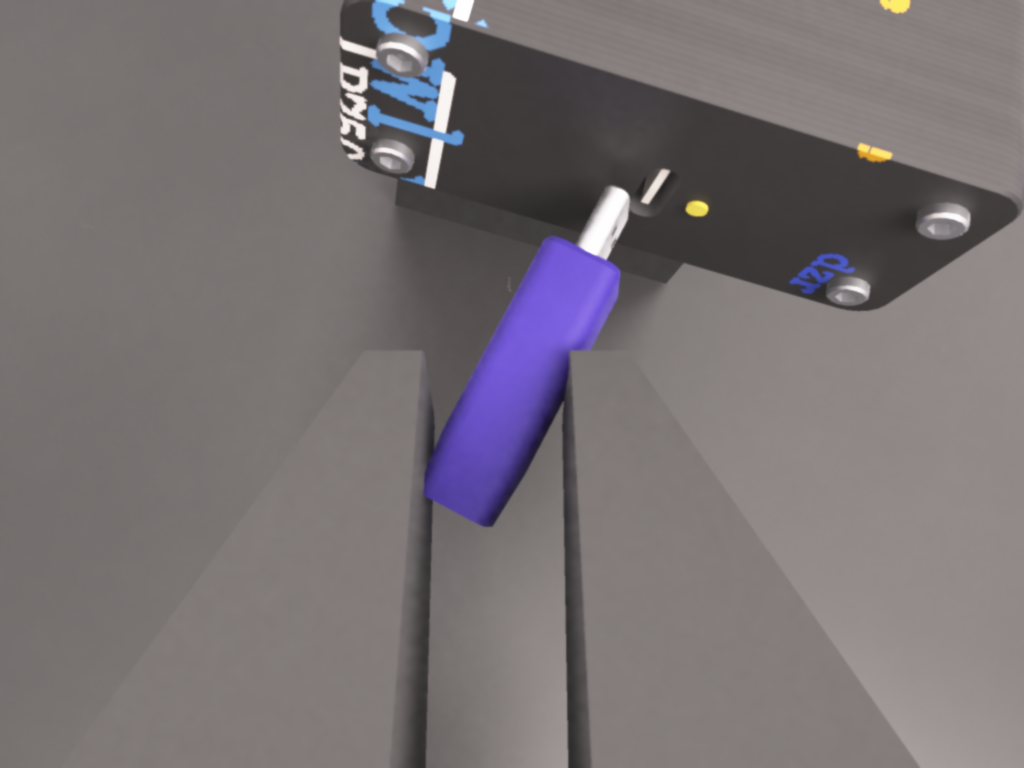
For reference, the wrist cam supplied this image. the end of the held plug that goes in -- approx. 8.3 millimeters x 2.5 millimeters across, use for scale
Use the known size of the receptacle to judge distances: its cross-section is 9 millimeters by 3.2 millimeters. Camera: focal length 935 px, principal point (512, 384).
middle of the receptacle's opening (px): (653, 194)
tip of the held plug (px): (618, 201)
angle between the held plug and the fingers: 35°
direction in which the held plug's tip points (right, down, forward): [0.47, -0.88, 0.09]
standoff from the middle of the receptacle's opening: 0.0010 m
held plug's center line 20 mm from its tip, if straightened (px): (576, 393)
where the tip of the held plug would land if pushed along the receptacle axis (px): (620, 192)

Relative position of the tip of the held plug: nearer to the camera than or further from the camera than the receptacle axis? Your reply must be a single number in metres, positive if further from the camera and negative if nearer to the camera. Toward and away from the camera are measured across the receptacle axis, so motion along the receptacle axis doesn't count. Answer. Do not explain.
0.0009

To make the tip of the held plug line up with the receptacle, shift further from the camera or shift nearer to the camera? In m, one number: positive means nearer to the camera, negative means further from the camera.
0.0009

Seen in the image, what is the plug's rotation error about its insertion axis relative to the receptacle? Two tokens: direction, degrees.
anticlockwise 11

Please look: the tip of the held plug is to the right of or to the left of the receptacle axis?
left

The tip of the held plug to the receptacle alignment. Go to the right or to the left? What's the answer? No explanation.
right

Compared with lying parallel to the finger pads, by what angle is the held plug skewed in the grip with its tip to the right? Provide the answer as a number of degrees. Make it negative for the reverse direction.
28

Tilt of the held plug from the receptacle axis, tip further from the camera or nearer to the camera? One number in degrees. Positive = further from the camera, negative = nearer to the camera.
-11

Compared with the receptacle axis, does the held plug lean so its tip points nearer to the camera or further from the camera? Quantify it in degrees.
11° nearer

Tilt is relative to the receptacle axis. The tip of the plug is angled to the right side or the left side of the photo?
It is angled to the right side.

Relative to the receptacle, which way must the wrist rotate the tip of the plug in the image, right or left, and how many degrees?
Left, 15 degrees

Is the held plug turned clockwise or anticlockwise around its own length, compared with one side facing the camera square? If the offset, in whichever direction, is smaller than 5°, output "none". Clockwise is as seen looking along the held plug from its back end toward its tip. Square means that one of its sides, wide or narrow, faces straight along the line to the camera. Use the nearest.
anticlockwise
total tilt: 19°
